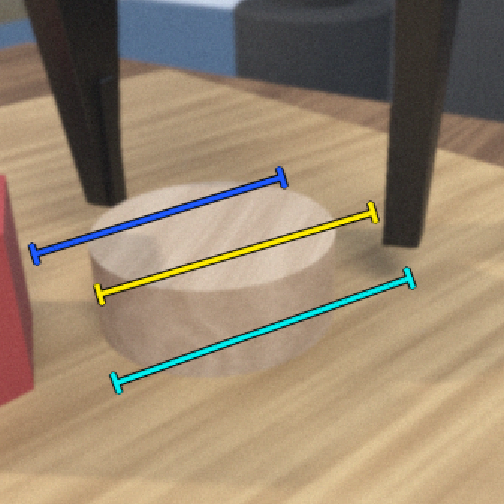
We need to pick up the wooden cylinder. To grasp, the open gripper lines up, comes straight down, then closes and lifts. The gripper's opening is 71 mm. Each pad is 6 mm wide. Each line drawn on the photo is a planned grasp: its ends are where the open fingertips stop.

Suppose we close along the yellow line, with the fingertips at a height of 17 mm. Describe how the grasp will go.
It's held firmly, and lifts cleanly.
